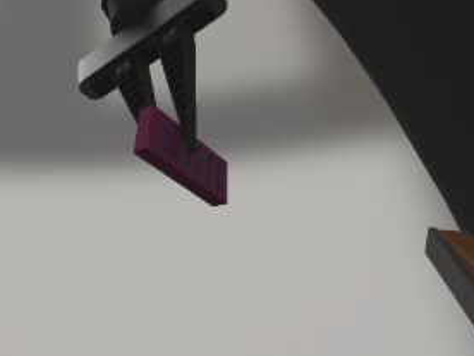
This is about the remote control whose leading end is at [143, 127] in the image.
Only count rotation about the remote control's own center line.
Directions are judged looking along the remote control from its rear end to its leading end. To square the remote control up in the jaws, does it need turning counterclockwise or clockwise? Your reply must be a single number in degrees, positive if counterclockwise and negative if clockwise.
-19
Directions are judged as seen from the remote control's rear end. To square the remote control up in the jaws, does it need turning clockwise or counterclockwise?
clockwise
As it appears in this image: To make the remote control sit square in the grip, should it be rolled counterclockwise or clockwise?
counterclockwise
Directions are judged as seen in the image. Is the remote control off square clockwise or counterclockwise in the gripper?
clockwise
